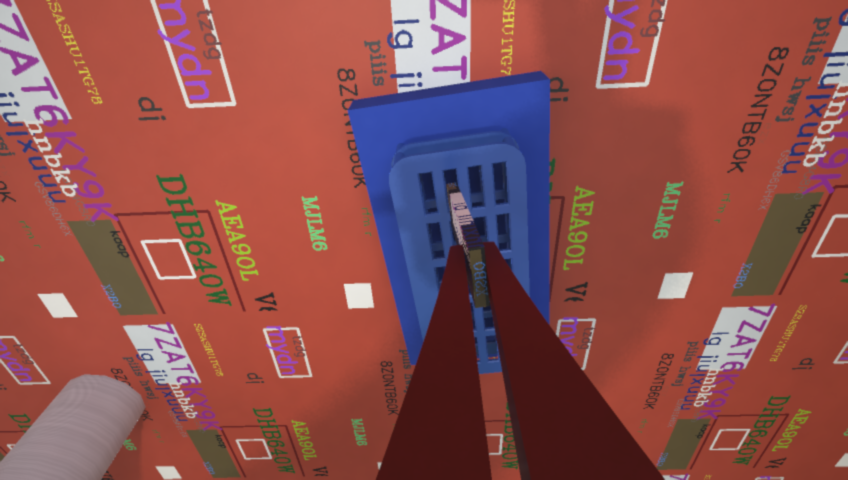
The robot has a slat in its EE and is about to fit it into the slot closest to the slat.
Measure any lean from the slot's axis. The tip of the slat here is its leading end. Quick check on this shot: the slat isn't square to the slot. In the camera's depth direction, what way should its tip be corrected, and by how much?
Toward the camera, 9°

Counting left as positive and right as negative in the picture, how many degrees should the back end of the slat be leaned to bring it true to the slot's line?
4°
